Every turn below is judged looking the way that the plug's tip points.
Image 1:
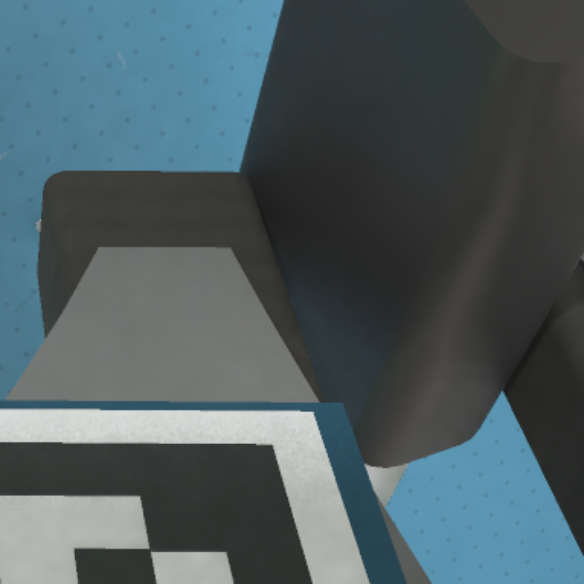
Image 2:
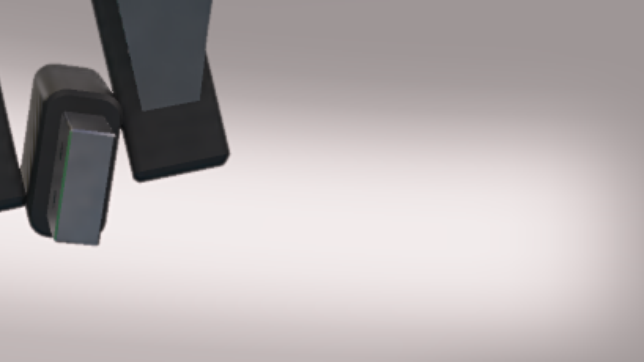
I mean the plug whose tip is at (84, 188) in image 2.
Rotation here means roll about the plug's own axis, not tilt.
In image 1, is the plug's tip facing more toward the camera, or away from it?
Away
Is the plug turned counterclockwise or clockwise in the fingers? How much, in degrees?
19.7 degrees counterclockwise
